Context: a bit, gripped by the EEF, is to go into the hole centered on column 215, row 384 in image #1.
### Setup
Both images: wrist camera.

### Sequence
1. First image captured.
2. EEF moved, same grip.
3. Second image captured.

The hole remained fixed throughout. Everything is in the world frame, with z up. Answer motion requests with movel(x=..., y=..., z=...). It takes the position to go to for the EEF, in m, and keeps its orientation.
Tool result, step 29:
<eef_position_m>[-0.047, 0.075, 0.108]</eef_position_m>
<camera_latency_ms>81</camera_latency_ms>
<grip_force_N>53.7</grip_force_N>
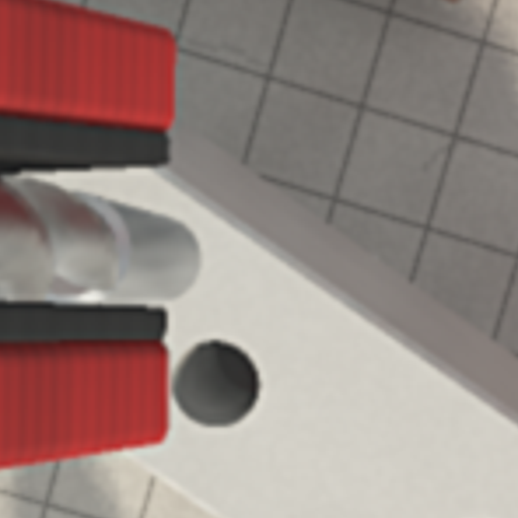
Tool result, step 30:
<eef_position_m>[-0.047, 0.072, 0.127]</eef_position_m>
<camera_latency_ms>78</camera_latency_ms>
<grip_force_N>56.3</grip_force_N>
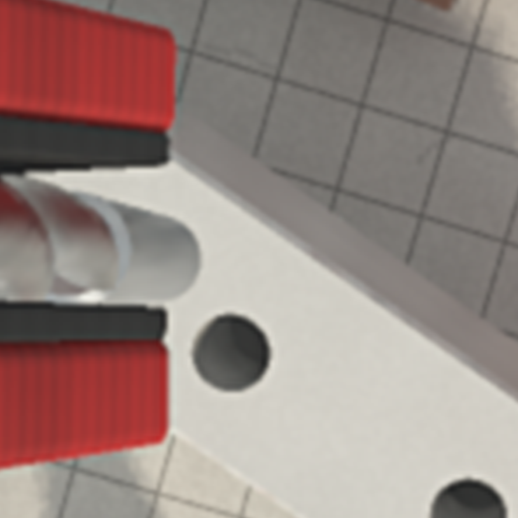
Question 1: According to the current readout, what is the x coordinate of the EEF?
-0.047

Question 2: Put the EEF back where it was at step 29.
movel(x=-0.047, y=0.075, z=0.108)

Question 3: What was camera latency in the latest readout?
78 ms

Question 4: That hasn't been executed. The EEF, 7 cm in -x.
movel(x=-0.117, y=0.072, z=0.127)
